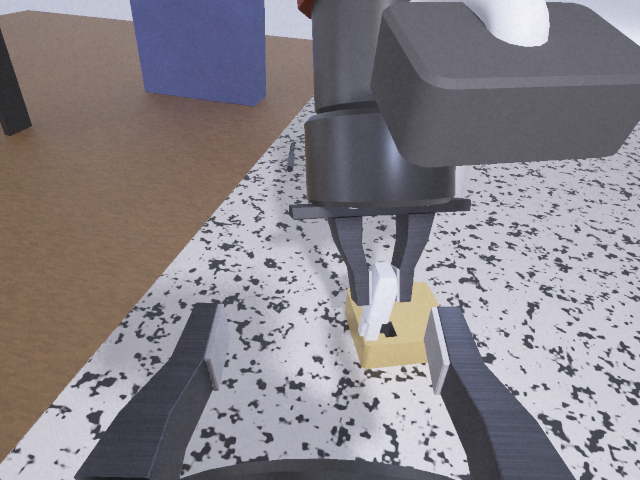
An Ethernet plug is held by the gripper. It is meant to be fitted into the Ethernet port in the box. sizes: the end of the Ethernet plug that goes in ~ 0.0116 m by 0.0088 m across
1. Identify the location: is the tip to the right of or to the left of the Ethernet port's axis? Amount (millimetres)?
Left, 11 mm
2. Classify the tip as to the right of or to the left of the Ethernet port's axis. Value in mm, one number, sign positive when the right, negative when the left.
-11
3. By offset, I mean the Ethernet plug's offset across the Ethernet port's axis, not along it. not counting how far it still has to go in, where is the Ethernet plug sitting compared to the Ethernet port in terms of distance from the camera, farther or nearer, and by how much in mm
nearer, 15 mm
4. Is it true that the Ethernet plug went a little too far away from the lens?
No
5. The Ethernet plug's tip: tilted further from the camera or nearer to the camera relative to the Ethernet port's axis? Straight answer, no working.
Nearer
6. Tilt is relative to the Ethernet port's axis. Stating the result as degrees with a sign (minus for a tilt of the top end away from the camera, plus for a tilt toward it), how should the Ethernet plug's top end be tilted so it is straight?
+1.8°
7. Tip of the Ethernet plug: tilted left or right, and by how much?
Left by 4.3°
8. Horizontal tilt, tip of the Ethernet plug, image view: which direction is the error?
Left
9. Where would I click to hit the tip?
(368, 332)
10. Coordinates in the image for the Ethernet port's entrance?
(388, 329)
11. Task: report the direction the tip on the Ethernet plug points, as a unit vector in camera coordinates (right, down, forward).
[-0.13, 0.82, 0.56]
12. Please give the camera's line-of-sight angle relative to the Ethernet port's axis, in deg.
44.9 deg
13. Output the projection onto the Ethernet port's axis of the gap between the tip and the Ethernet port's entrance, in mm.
9 mm
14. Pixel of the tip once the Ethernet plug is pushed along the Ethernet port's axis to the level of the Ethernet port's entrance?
(366, 344)
